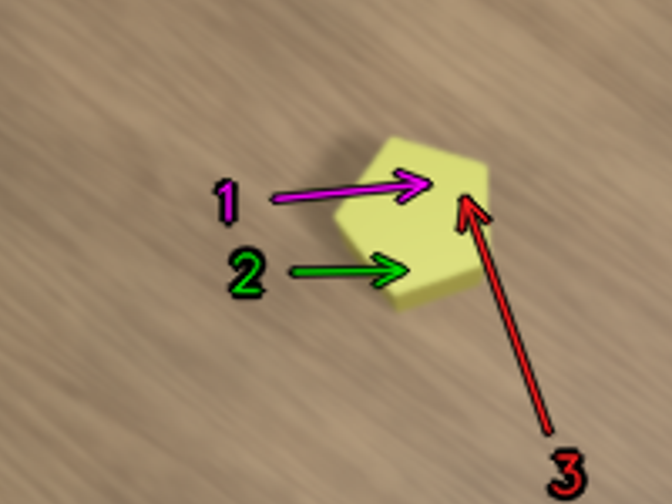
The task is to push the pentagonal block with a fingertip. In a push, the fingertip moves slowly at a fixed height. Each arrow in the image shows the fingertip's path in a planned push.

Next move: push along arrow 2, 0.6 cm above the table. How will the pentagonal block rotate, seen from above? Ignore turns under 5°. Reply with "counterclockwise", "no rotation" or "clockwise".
counterclockwise
